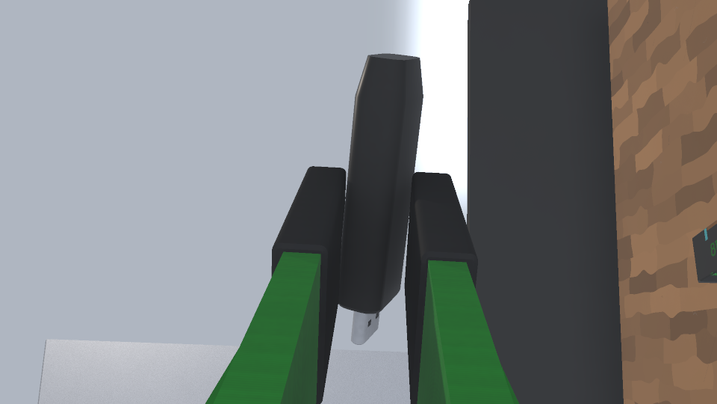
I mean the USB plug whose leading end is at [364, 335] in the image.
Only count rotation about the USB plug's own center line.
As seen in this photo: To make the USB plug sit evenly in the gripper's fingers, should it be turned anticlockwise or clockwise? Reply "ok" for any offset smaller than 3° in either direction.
Anticlockwise
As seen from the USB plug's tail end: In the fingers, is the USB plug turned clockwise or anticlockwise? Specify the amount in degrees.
Clockwise, 20°
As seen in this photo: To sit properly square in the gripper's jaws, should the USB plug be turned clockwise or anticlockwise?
Anticlockwise
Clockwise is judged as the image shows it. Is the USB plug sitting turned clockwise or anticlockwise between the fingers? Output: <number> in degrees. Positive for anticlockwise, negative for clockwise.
-20
